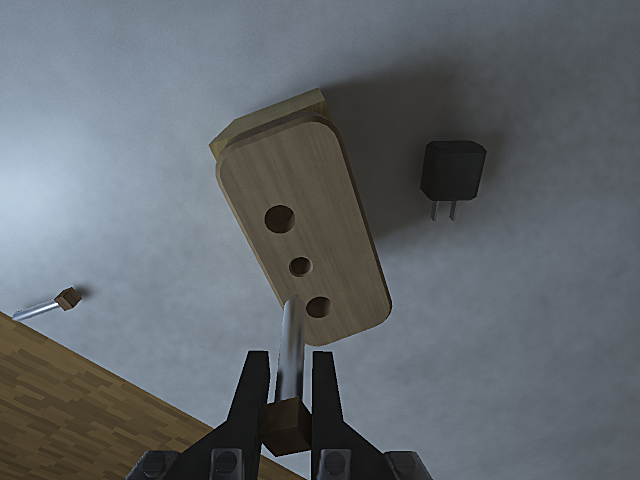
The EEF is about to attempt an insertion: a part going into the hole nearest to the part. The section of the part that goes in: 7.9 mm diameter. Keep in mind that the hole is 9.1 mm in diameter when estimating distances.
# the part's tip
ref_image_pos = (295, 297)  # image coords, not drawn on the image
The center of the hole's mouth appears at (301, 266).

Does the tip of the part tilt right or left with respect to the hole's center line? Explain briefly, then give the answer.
Tip at (295, 297)
50 mm back along its center line: (286, 433)
If it were straight, that would be at (312, 417)
The difference has a component of 29.1 px left
At about 4.0 px/mm, that's 29.1 / 4.0 = 7.3 mm
Its rear end leans asin(7.3 / 50) = 8° that way, so its tip points right
=> Right
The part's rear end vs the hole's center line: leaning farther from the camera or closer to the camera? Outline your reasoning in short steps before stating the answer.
Tip at (295, 297)
50 mm back along its center line: (286, 433)
If it were straight, that would be at (312, 417)
The difference has a component of 13.6 px farther from the camera
At about 2.56 px/mm, that's 13.6 / 2.56 = 5.3 mm
Its rear end leans asin(5.3 / 50) = 6° that way, so its tip points closer to the camera
=> Farther
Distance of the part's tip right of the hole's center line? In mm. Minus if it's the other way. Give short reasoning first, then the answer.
Tip at (295, 297), hole at (301, 266)
Gap along the axis ≈ 24.3 mm
Pushed straight in, it lands at (291, 265)
Its miss has a component of 9.2 px left
Scale that way ≈ 2.26 px/mm
Offset = 9.2 / 2.26 = 4.1 mm
=> -4.1
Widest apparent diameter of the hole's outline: 20 px
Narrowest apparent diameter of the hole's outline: 17 px
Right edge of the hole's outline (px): (311, 265)
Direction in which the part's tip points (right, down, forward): [-0.01, -0.55, 0.83]
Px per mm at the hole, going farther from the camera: 1.9
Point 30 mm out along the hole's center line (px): (308, 308)
